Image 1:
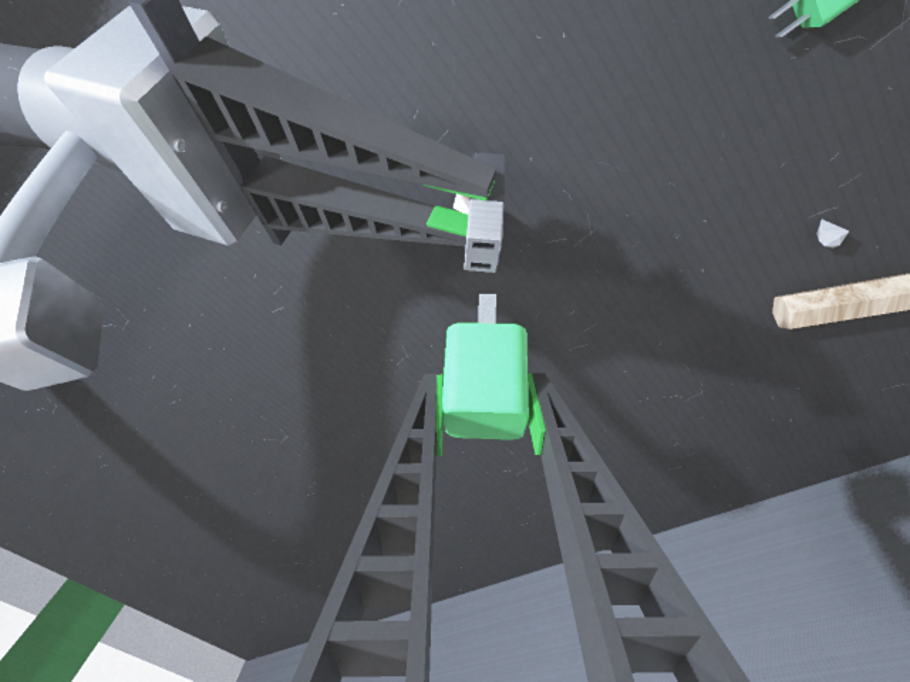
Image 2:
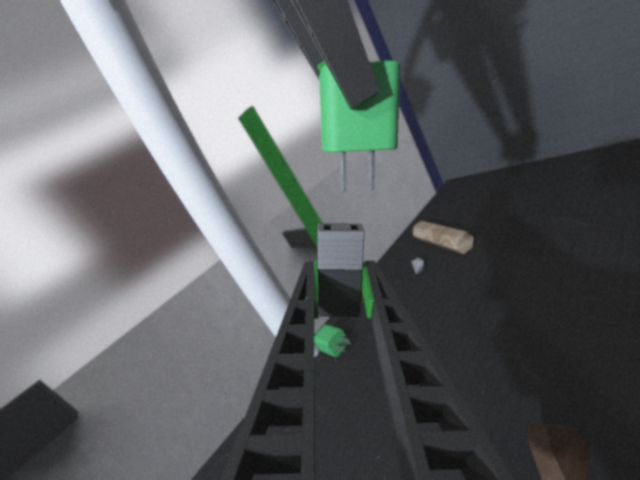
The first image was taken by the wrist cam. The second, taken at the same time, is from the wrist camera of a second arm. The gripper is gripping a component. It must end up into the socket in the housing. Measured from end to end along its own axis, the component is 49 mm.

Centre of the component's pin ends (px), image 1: (487, 303)
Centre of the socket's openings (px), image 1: (482, 256)
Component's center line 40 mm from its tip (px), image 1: (485, 400)
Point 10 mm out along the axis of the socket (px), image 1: (480, 277)
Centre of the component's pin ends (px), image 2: (357, 189)
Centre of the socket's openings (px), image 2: (340, 227)
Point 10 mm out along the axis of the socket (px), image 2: (341, 206)
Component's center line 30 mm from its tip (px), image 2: (357, 120)
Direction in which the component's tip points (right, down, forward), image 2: [0.05, 0.95, 0.32]
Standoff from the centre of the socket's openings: 17 mm
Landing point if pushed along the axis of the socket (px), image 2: (356, 224)
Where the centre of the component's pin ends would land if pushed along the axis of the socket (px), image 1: (489, 268)
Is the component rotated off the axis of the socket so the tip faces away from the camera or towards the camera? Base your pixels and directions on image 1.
Away
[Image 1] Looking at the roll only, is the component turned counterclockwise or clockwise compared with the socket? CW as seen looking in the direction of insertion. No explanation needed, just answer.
Counterclockwise
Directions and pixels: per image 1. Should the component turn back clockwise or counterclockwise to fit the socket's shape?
clockwise
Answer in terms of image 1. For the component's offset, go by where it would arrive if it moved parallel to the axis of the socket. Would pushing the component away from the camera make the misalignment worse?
Yes
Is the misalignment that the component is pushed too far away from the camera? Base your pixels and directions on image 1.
Yes
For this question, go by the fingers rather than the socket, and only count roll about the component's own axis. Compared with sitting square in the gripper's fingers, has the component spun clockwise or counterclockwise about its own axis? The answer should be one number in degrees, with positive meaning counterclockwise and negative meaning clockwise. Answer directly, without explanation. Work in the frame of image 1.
+4
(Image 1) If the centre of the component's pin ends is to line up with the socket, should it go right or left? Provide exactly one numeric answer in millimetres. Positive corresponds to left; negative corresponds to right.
+3
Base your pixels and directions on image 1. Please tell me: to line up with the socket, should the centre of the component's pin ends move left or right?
Left
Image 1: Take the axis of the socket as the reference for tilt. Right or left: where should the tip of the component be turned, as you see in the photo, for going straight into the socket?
right
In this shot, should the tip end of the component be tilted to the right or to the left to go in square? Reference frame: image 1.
It should be tilted to the right.
